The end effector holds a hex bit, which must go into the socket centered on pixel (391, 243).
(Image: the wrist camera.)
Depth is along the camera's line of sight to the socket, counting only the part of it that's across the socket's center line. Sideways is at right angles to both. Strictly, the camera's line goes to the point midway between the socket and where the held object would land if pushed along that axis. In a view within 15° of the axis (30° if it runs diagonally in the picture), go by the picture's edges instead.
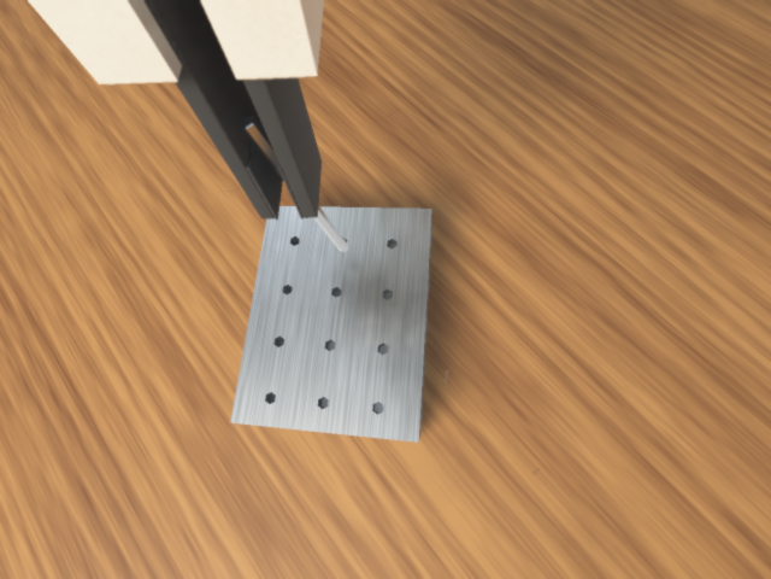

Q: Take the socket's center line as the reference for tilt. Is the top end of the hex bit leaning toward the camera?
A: No

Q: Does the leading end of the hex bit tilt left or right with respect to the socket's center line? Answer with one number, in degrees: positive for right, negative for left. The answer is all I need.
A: 4

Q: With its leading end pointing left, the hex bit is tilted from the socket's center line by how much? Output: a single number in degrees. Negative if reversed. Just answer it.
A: -4

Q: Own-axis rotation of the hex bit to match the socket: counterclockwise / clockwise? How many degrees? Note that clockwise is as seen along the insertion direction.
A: Can't tell exactly from this view: probably between 23° clockwise and 10° counterclockwise. I'd look again from closer, or from another side.

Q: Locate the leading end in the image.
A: [344, 248]

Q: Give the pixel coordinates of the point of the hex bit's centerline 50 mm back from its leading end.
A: [290, 178]

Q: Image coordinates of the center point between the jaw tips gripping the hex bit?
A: [293, 190]

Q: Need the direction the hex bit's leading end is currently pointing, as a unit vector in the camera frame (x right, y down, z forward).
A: [0.22, 0.32, 0.92]

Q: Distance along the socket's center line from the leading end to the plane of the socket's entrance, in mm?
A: 10.7 mm

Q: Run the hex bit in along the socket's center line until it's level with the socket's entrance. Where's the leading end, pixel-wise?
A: [349, 256]

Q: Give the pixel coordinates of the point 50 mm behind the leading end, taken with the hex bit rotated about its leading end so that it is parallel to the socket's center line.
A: [305, 186]
